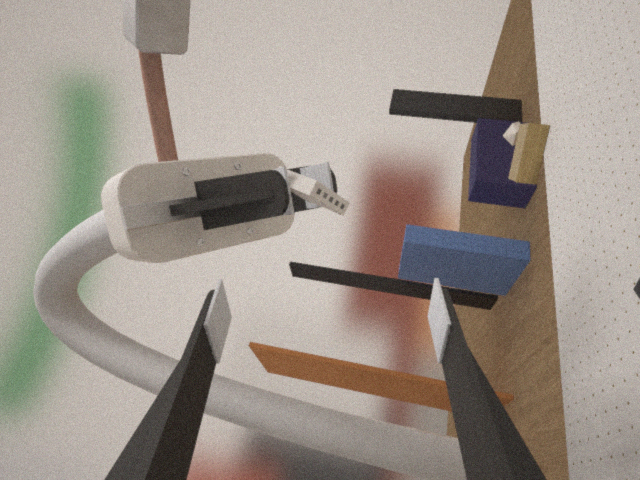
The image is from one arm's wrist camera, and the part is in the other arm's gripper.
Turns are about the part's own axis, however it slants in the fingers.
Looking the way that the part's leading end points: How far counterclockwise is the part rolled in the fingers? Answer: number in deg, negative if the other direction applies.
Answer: 32
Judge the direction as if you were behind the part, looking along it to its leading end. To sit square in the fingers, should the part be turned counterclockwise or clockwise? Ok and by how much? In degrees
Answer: 32° clockwise
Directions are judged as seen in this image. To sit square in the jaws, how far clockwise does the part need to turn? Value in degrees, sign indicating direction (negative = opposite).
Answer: -32
